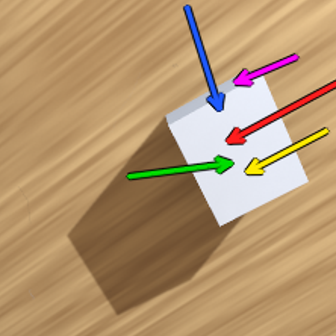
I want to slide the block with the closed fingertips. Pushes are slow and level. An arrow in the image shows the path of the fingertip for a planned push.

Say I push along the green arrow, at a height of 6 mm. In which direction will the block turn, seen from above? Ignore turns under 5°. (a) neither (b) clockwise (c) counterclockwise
c
